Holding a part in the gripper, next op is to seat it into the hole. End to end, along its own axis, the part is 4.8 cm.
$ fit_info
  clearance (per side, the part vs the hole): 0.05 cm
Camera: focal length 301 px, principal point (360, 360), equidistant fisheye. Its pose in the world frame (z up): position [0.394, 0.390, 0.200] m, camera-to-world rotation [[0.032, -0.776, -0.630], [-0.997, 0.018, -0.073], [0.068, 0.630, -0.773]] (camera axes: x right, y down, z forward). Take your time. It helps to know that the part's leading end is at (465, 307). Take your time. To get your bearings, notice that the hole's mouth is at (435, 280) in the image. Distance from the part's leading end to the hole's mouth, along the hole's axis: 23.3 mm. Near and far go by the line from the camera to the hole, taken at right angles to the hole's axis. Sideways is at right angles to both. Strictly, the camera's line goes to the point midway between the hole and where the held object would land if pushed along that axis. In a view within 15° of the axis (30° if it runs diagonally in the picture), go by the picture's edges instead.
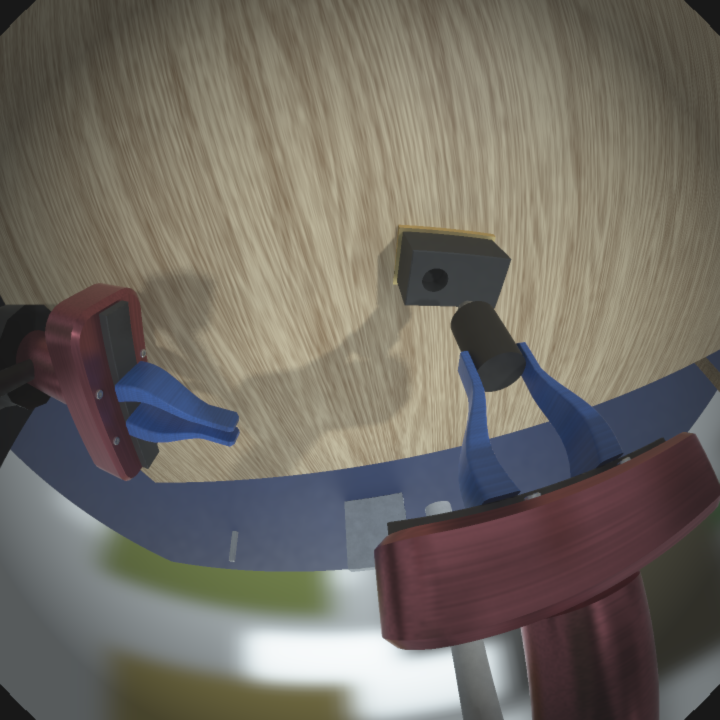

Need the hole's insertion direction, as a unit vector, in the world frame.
[0.10, 0.00, -1.00]

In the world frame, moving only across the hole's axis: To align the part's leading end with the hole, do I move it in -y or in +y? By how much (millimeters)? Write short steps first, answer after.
Move right ≈ -7.7 mm, along [0.59, -0.80, 0.06]
Move away from the camera ≈ -9.2 mm, along [-0.80, -0.60, -0.08]
y: -7.7 × -0.8 + -9.2 × -0.6 = 11.7 mm
Answer: 11.7 mm +y

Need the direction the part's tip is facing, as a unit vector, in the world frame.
[0.10, 0.00, -1.00]

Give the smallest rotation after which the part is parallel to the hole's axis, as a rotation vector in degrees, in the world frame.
[0, 0, 0]

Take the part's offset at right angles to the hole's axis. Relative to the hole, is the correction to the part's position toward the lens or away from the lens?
Toward the lens

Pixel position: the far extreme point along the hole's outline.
(440, 289)

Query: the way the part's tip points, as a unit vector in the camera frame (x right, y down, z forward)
[-0.07, -0.70, 0.71]

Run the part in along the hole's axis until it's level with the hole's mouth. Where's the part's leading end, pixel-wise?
(452, 285)
